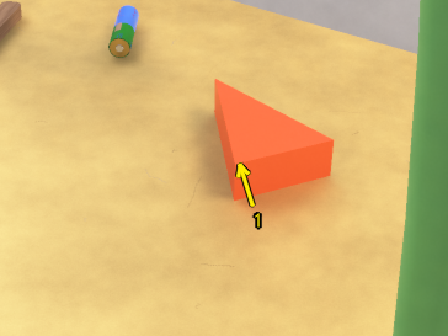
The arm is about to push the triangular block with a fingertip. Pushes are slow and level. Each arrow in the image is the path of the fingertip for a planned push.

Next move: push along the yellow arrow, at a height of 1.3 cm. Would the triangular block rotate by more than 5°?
Yes.
